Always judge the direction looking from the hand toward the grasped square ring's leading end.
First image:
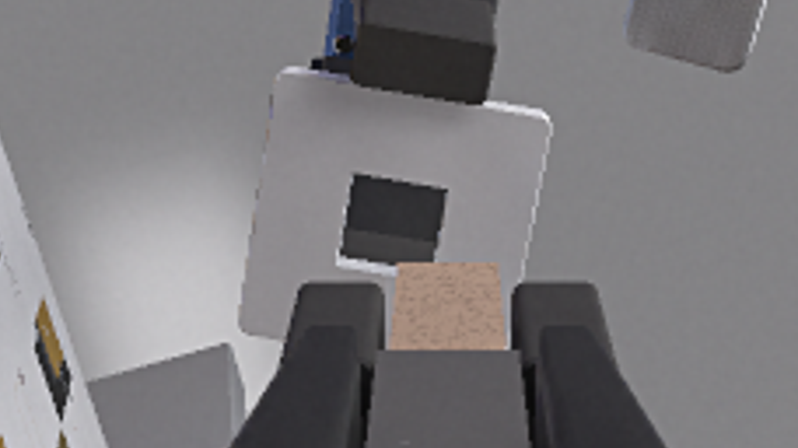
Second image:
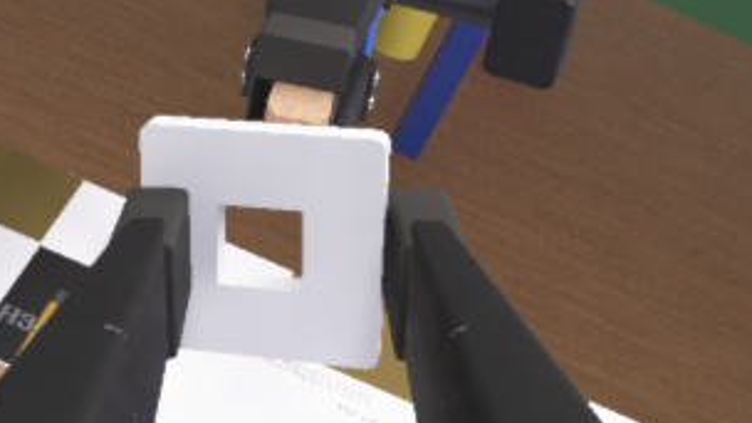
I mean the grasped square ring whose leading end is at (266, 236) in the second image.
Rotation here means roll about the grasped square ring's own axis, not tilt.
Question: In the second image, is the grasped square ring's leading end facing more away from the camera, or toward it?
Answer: Away
